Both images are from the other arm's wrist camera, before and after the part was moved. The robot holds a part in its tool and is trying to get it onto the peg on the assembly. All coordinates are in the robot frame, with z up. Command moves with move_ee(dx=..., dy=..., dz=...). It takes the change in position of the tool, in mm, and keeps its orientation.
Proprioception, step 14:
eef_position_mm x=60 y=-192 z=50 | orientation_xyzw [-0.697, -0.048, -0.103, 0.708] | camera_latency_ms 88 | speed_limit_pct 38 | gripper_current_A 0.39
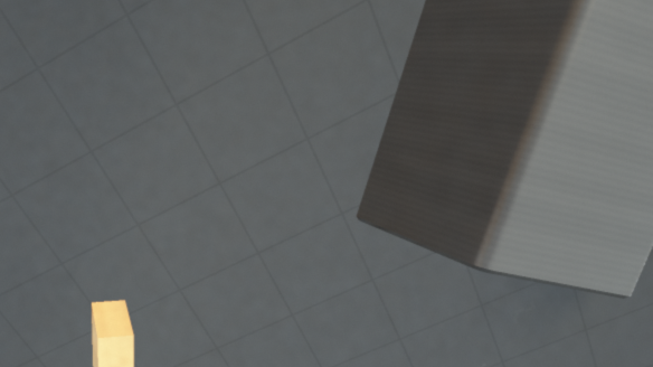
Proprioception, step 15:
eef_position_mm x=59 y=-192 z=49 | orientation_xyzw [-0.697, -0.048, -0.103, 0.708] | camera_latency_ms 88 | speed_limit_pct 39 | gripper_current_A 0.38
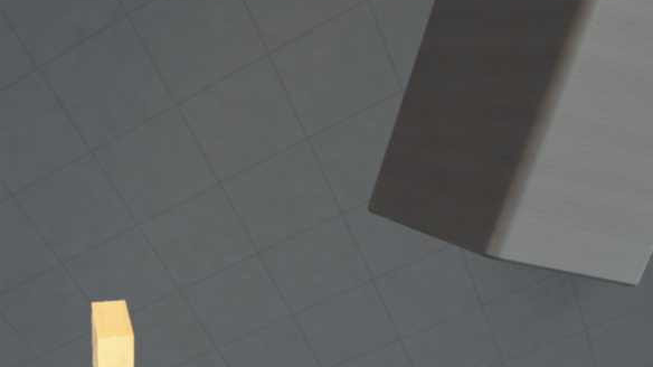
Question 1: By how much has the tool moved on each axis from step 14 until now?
x=-1 y=0 z=-1
